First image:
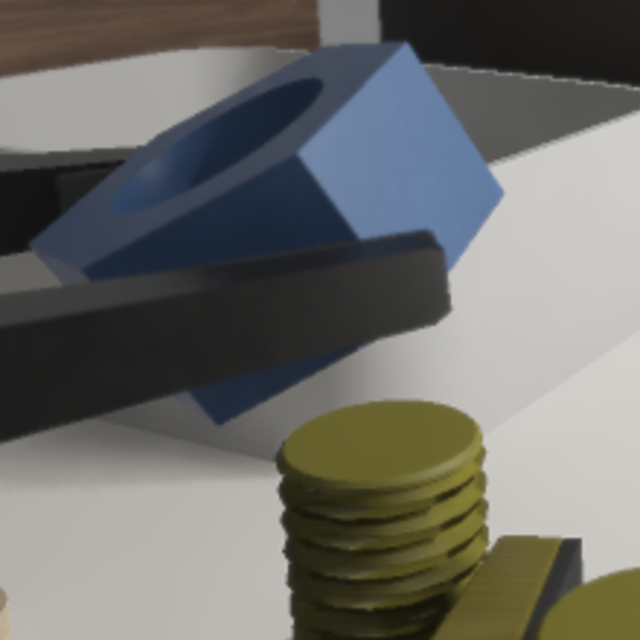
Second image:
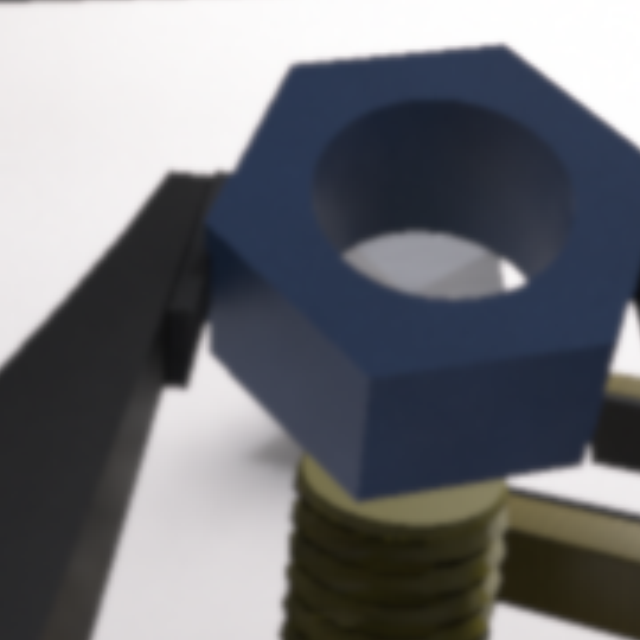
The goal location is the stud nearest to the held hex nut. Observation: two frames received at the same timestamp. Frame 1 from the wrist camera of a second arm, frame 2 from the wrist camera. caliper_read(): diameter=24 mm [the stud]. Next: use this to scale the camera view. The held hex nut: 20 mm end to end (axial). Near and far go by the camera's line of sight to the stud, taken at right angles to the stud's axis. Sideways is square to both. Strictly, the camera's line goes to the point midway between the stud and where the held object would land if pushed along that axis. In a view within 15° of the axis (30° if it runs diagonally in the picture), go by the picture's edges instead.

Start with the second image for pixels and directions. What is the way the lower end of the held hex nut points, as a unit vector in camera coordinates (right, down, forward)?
[-0.09, 0.67, 0.74]
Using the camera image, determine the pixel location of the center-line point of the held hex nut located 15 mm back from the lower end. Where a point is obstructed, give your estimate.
[438, 230]
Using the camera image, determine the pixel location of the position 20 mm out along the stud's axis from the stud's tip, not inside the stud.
[423, 301]
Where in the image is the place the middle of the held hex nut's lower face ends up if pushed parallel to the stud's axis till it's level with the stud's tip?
[406, 491]
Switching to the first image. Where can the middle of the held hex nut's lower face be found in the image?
[332, 290]
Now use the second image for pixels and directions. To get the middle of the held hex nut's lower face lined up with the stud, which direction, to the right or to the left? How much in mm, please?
0.5 mm left
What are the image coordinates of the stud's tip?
[403, 471]
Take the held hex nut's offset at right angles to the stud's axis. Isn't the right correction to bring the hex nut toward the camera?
No
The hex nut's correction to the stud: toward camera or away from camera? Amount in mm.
Away from camera, 4.3 mm.
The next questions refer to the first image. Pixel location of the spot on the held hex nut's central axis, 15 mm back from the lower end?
[250, 183]
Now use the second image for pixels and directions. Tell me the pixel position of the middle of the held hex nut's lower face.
[425, 325]
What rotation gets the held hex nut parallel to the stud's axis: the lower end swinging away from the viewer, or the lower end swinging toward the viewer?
toward
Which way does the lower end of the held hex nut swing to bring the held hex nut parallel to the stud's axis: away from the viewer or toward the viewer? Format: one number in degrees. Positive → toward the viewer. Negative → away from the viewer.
29.4
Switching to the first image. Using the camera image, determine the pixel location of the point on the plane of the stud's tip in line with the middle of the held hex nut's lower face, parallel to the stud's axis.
[344, 445]
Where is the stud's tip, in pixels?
[382, 437]
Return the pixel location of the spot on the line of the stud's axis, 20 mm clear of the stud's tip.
[371, 278]
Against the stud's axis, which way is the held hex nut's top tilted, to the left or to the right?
left
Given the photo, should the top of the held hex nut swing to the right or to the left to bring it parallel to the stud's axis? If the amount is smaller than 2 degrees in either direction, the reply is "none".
right
